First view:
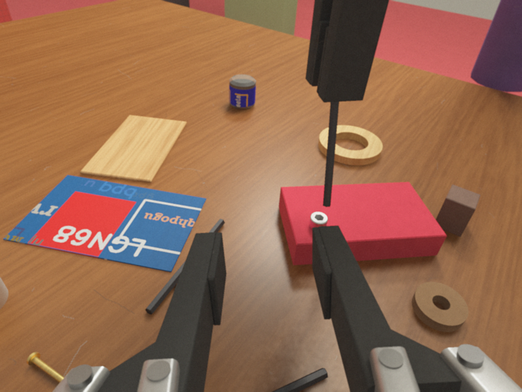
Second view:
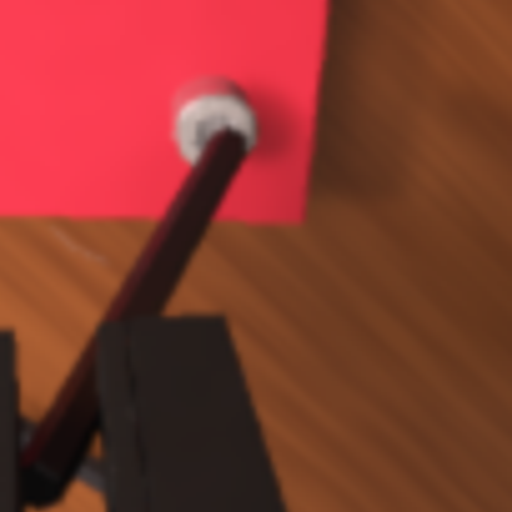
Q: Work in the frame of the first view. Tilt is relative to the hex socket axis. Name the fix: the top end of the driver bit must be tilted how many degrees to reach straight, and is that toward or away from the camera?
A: 17 degrees toward the camera
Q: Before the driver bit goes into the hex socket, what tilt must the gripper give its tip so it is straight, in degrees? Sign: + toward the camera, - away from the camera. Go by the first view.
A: -17°
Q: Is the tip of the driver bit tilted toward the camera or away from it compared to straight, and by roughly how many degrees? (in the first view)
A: Toward the camera, 17°
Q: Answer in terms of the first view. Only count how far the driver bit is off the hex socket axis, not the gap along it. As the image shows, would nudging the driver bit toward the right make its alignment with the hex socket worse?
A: Yes
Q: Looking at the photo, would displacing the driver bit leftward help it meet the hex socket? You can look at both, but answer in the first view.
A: Yes
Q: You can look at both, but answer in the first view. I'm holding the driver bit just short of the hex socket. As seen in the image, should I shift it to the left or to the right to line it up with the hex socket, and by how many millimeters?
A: To the left, 2.3 mm
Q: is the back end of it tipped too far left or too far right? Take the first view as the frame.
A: left
